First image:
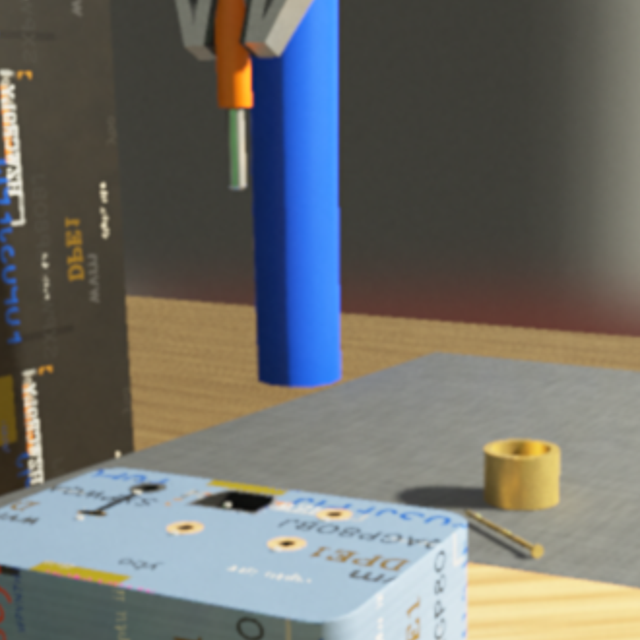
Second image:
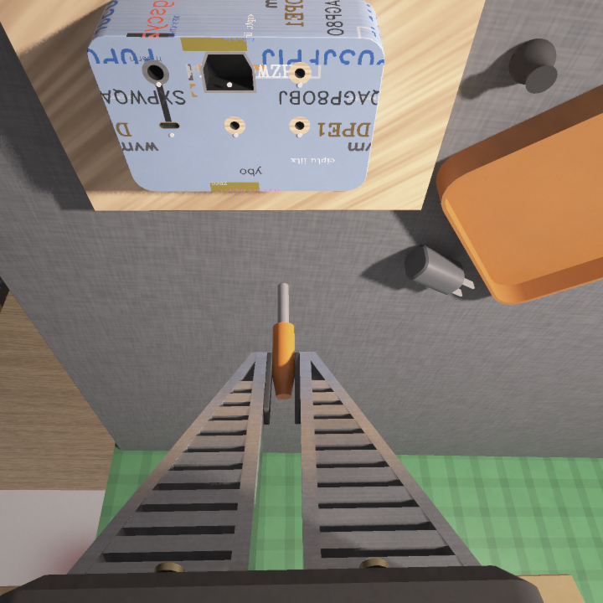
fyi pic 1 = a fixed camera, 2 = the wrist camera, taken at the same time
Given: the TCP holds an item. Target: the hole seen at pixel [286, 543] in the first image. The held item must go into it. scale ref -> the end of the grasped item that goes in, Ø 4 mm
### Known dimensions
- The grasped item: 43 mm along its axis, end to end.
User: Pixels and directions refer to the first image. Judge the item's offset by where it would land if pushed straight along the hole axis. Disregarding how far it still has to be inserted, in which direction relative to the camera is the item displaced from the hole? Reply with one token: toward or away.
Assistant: toward
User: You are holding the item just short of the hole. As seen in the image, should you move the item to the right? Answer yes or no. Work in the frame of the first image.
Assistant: Yes
